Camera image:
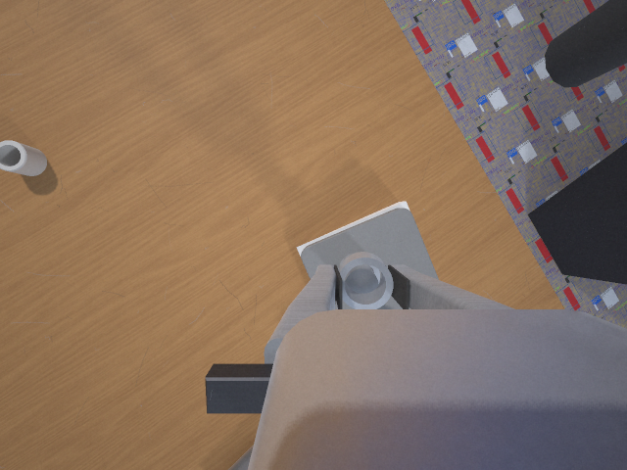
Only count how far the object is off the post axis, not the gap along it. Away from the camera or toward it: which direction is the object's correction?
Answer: Away from the camera.

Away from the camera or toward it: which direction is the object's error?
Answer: Toward the camera.

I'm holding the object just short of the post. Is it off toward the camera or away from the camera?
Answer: It's off toward the camera.
